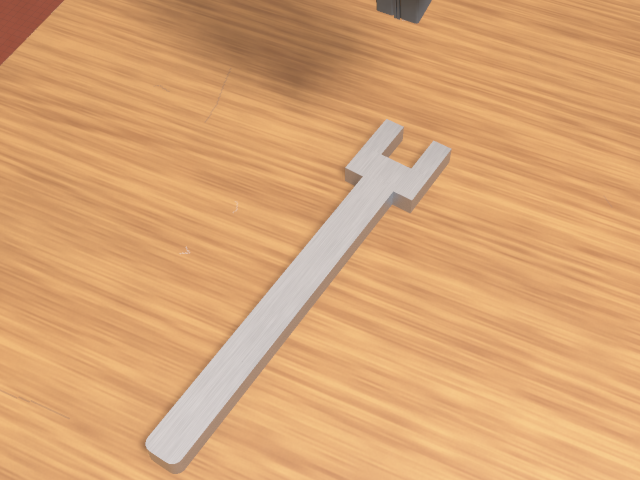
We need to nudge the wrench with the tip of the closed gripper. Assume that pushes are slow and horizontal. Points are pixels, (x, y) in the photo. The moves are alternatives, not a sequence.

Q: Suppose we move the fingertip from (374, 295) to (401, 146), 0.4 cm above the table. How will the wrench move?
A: It slides, and turns counterclockwise by about 15° (seen from above).

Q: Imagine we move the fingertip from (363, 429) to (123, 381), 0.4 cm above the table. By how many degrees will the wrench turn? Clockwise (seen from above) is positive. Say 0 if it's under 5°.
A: 22

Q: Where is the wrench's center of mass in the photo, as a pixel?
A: (316, 266)

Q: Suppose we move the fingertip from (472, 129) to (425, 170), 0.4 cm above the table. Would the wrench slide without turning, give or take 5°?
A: Yes

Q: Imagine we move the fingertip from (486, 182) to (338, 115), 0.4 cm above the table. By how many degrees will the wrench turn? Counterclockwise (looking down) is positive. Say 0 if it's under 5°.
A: 30

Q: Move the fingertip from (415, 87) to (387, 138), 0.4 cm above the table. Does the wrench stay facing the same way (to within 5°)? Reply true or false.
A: true

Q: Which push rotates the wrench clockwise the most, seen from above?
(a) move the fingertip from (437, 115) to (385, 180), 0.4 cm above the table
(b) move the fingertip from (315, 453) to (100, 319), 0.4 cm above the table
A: (b)

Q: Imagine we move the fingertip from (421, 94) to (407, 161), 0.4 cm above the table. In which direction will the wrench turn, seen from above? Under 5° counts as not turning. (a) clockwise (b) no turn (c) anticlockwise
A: b
